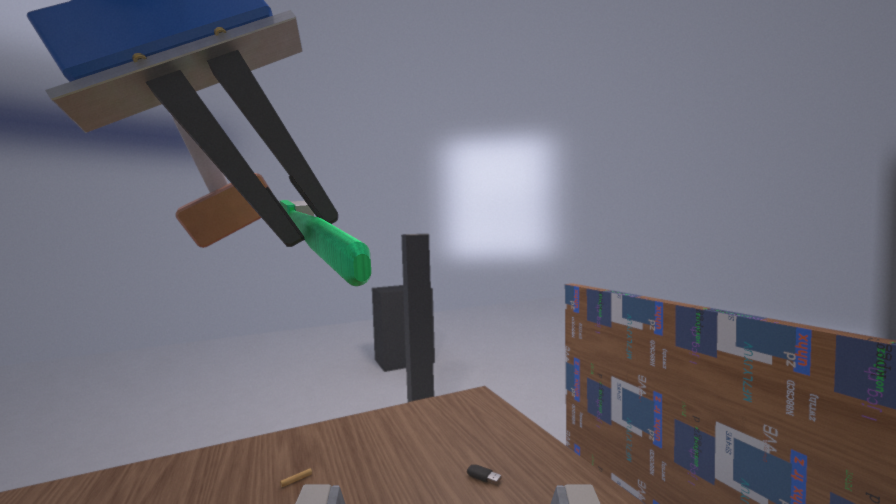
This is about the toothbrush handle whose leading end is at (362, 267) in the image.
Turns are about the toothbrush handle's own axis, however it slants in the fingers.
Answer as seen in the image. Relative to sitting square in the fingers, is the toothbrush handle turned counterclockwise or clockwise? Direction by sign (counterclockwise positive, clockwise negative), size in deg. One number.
-24.2
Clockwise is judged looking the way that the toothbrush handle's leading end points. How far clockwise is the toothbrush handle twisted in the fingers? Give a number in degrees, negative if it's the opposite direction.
-24.2
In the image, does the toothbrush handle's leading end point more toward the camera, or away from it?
Toward
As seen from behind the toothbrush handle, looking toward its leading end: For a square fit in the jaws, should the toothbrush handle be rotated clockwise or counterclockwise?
Clockwise
